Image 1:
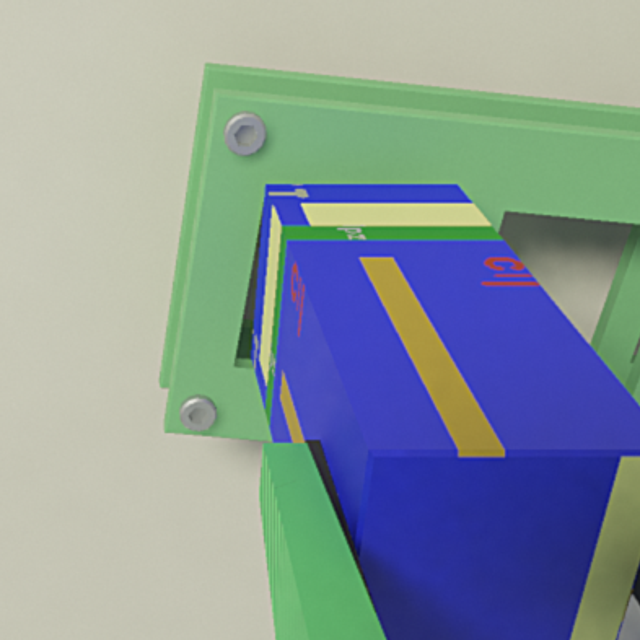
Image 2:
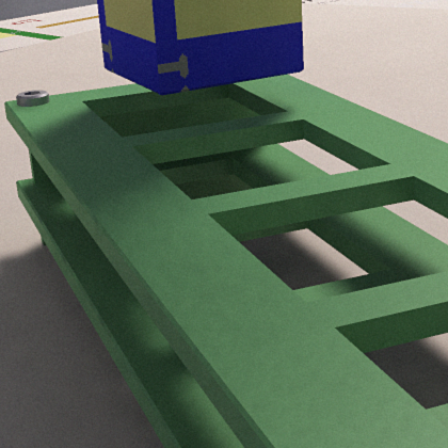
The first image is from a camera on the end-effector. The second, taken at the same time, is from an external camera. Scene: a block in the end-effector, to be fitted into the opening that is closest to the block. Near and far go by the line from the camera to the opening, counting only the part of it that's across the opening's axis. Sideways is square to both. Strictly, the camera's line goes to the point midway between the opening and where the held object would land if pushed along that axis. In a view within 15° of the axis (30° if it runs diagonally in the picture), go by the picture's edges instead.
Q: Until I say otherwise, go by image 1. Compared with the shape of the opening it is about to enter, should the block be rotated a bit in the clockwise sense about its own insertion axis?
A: Yes
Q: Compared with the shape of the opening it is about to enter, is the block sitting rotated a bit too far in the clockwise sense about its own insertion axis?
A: No
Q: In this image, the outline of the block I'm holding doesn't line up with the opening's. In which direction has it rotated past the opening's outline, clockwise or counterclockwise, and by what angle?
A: Counterclockwise, 5.7°.
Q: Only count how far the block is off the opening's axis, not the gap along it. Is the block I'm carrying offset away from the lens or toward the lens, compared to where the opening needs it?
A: It's offset toward the lens.
